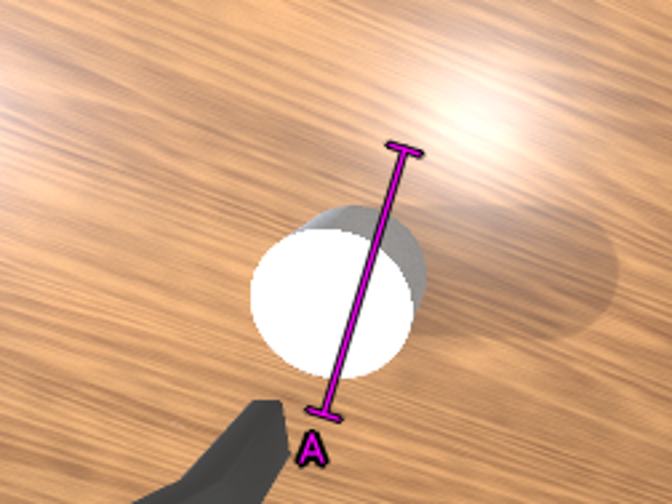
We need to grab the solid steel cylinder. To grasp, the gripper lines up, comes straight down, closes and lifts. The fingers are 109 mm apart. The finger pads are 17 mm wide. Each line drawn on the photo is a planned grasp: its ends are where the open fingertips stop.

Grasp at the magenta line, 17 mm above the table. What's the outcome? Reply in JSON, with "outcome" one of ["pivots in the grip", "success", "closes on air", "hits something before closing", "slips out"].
{"outcome": "success"}
